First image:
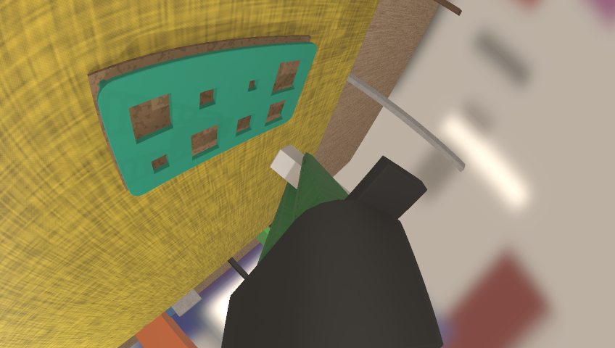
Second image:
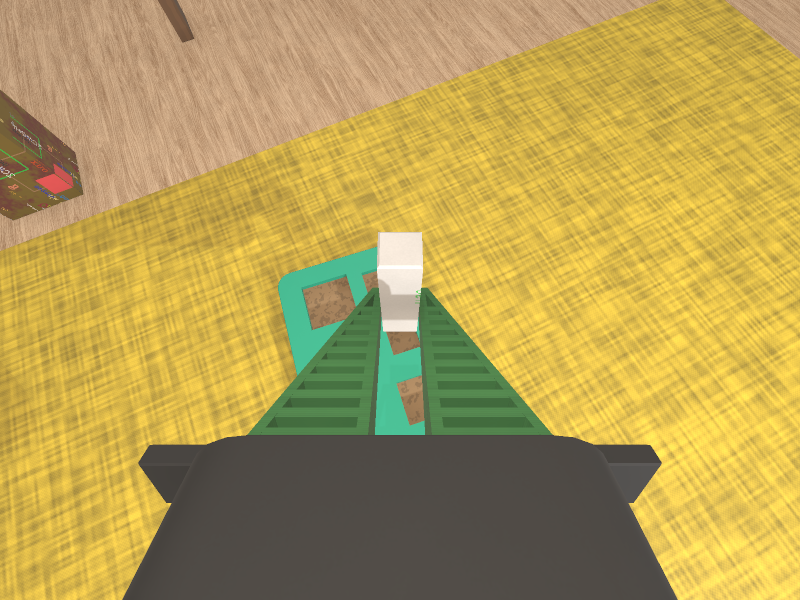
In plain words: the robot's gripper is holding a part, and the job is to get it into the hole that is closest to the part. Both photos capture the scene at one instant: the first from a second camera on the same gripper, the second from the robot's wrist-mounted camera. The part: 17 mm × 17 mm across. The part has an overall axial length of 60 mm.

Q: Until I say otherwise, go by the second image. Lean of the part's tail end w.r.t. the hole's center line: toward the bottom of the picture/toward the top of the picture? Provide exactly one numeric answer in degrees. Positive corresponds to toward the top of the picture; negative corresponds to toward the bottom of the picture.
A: +8
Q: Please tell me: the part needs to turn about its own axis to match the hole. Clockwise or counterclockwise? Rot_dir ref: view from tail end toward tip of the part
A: Counterclockwise
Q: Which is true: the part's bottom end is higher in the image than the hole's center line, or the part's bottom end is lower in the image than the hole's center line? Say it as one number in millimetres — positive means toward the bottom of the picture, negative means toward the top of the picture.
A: -0.1
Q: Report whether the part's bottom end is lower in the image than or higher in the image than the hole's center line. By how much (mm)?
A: Higher, 0.1 mm
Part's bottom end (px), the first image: (279, 154)
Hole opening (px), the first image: (245, 125)
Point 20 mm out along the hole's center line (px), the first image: (260, 139)
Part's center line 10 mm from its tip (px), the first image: (289, 163)
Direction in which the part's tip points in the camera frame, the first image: [-0.77, -0.63, 0.13]
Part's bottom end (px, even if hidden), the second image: (400, 317)
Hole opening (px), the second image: (403, 337)
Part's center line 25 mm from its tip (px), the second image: (400, 293)
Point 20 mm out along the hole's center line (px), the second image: (402, 328)
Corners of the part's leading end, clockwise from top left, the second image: (385, 304), (414, 304), (414, 330), (385, 330)
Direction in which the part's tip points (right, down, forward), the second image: [0.00, 0.47, 0.88]
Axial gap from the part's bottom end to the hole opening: 41.2 mm
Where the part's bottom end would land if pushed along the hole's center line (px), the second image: (401, 337)
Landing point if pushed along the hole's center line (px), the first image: (245, 124)
